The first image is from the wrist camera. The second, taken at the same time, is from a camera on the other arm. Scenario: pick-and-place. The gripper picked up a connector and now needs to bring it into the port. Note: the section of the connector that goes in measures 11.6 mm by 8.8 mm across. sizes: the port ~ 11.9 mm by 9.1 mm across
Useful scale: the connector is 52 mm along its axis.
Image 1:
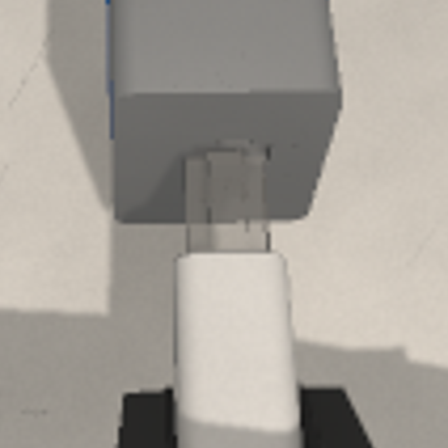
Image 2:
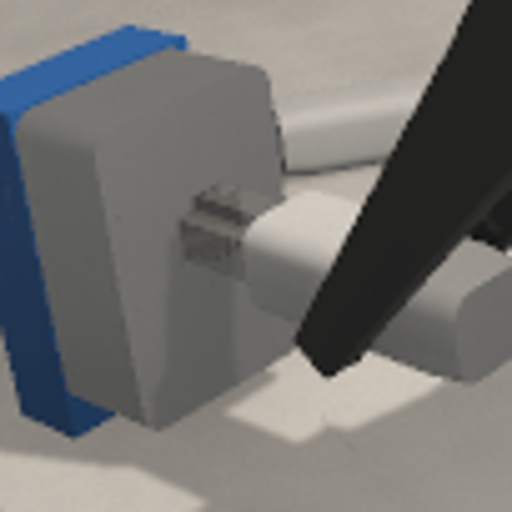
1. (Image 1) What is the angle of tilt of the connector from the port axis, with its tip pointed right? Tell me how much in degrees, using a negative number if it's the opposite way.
1
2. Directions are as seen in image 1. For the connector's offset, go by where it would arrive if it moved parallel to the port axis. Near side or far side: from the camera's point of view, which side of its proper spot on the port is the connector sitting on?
Near side
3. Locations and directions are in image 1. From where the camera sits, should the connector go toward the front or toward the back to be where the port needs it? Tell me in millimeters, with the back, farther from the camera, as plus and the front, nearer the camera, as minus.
+1 mm
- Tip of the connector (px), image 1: (223, 164)
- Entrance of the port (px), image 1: (230, 155)
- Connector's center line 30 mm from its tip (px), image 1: (234, 380)
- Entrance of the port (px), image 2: (211, 225)
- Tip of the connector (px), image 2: (212, 223)
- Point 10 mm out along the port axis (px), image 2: (259, 240)
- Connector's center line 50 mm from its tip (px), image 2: (481, 318)
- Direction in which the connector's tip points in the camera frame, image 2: [-0.77, -0.36, 0.52]
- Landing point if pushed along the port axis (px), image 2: (203, 220)
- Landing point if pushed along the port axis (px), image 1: (222, 152)
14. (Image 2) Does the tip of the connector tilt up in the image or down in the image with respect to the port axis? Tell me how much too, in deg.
Up, 1 degree
